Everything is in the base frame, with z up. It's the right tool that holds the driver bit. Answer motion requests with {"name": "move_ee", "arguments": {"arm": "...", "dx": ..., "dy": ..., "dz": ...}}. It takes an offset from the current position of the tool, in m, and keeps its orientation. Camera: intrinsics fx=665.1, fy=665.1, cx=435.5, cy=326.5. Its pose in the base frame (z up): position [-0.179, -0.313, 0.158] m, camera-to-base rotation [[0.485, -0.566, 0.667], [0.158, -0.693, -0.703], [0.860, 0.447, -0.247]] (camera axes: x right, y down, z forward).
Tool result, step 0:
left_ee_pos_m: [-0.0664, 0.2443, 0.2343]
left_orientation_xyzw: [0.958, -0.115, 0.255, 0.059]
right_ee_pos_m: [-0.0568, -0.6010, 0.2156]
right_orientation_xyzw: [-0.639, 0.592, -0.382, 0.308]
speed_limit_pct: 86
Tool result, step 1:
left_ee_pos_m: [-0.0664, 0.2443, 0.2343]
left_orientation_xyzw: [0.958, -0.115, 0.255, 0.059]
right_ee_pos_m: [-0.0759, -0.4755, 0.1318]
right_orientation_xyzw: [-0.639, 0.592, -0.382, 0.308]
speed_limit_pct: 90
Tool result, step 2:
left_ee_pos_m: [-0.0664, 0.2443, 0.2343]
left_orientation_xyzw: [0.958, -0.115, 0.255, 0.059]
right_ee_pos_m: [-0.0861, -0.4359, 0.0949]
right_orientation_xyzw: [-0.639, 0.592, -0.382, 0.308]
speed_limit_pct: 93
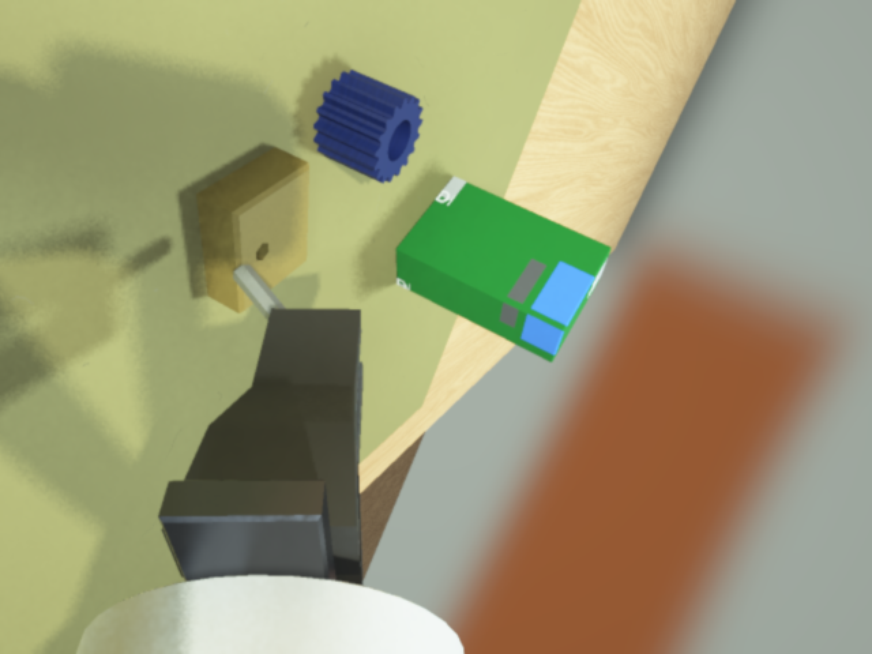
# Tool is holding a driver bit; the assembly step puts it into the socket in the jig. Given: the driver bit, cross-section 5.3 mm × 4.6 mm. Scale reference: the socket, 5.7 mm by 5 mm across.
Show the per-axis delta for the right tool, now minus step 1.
[-0.0102, 0.0396, -0.0369]

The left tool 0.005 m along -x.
{"name": "move_ee", "arguments": {"arm": "left", "dx": -0.0050, "dy": 0.0000, "dz": 0.0000}}
